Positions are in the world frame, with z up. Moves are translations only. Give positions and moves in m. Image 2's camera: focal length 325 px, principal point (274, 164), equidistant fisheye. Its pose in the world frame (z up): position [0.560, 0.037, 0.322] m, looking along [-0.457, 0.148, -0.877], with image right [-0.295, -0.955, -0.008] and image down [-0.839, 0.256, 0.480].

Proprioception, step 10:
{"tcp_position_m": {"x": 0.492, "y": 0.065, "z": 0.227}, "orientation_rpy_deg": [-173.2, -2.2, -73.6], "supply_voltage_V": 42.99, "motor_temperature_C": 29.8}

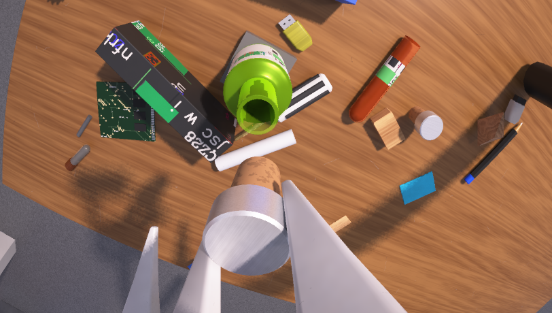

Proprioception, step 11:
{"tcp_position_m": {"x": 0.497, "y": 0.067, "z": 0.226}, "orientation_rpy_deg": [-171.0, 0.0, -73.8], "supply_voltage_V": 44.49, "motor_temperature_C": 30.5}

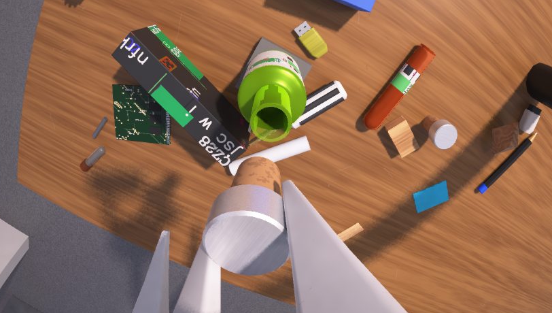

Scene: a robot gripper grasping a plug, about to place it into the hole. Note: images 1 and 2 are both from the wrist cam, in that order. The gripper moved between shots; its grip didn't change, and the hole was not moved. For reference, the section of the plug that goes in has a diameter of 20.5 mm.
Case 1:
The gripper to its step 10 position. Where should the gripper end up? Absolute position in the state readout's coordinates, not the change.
{"x": 0.492, "y": 0.065, "z": 0.227}

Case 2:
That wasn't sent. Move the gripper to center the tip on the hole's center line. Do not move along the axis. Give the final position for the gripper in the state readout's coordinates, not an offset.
{"x": 0.493, "y": 0.064, "z": 0.226}
